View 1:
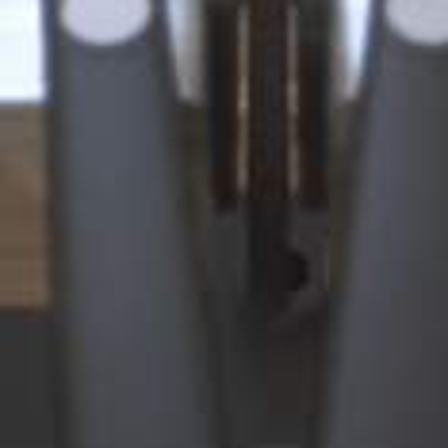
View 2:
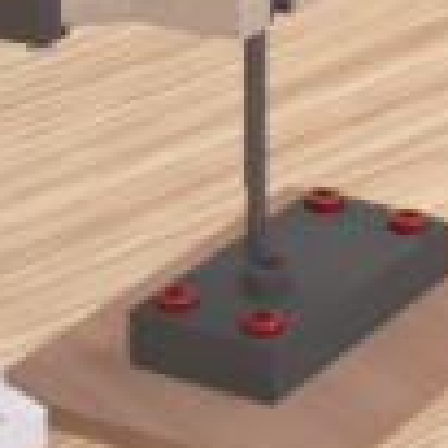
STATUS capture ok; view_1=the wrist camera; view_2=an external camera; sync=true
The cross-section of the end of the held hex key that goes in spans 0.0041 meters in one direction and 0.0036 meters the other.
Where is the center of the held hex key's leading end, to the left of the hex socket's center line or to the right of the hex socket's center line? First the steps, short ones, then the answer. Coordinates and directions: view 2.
Leading end at (256, 254), hex socket at (267, 262)
Gap along the axis ≈ 0.2 mm
Pushed straight in, it lands at (256, 255)
Its miss has a component of 10.6 px to the left
Scale that way ≈ 6.17 px/mm
Offset = 10.6 / 6.17 = 1.7 mm
So: Left
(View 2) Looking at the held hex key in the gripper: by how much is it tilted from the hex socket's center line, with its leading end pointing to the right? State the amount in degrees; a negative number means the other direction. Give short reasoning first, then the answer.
Leading end at (256, 254)
30 mm back along its center line: (255, 83)
If it were straight, that would be at (252, 83)
The difference has a component of 3.0 px to the right
At about 6.26 px/mm, that's 3.0 / 6.26 = 0.5 mm
Its top leans asin(0.5 / 30) = 1° that way, so its leading end points to the left
So: -1
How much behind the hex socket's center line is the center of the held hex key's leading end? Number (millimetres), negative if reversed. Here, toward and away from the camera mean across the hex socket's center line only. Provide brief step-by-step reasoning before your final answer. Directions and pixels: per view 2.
View 2: leading end at (256, 254), hex socket at (267, 262)
View 1: leading end at (268, 300), hex socket at (284, 270)
Let g be the gap along the axis, d the offset away from view 2's camera, and s the offset to the right in view 2
s ≈ -1.7 mm
In view 2 it looks 1.5 mm out along the axis: 0.9 g + 0.43 d = 1.5
In view 1 it looks -1.3 mm across the axis (right is positive): -0.8 d - 0.61 s = -1.3
Solving: g = 0.3 mm, d = 2.9 mm
So: 2.9
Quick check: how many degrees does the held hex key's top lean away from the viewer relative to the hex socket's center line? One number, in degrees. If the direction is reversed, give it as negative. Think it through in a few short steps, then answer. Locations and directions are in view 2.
Leading end at (256, 254)
30 mm back along its center line: (255, 83)
If it were straight, that would be at (252, 83)
The difference has a component of 0.5 px away from the viewer
At about 2.42 px/mm, that's 0.5 / 2.42 = 0.2 mm
Its top leans asin(0.2 / 30) = 0° that way
So: 0
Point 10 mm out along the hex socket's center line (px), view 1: (287, 203)
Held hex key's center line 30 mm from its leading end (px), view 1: (268, 77)
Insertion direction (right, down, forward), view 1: [-0.01, 0.72, 0.69]
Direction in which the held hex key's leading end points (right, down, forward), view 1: [0.00, 0.73, 0.68]
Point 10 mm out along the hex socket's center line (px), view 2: (266, 206)
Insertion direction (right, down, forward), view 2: [0.00, 0.95, 0.32]
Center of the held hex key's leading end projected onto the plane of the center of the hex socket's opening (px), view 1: (268, 301)
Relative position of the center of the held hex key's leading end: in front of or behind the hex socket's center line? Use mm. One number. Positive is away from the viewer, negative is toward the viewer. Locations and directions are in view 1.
-3.2
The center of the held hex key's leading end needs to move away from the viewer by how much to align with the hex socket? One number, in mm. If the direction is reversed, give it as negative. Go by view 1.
3.2
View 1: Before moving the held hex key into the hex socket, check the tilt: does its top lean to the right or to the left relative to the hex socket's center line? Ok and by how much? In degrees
Left, 1°
